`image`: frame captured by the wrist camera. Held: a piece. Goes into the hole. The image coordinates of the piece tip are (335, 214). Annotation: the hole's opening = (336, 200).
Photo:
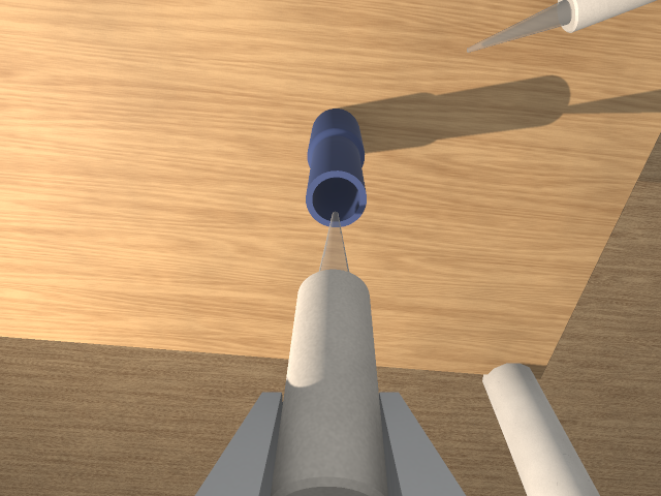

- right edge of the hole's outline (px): (360, 200)
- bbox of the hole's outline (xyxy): [312, 177, 360, 221]
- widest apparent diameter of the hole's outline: 48 px
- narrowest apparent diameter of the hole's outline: 44 px
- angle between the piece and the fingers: 7°
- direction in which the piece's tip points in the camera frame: [0.02, -0.54, 0.84]
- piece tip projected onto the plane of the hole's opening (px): (335, 212)
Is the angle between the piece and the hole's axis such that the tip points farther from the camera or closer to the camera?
closer
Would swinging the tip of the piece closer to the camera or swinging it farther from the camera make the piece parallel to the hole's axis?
farther
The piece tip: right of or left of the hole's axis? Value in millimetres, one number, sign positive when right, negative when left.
-0.4
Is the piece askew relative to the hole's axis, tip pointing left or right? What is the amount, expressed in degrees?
1° right
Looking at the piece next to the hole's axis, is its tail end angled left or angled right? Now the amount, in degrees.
1° left
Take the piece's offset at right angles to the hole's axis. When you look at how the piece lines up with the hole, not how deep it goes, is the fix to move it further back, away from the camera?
No
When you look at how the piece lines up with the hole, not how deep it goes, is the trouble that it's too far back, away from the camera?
Yes
